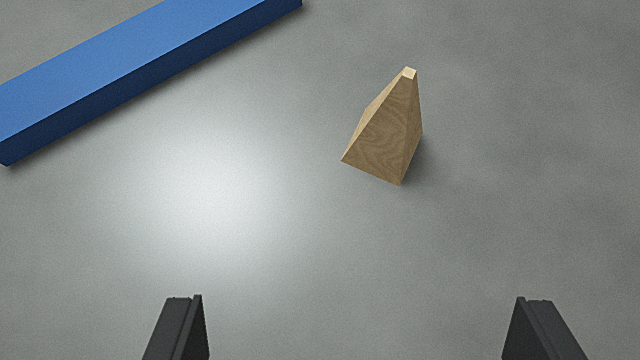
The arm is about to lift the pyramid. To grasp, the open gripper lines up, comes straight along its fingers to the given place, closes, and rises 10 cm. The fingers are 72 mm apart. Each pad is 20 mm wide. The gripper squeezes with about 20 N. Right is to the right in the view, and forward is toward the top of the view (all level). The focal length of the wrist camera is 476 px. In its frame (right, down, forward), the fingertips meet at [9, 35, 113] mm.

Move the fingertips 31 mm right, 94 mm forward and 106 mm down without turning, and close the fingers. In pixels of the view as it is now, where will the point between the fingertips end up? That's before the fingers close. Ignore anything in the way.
[395, 133]

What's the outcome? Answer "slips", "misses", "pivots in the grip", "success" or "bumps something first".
success
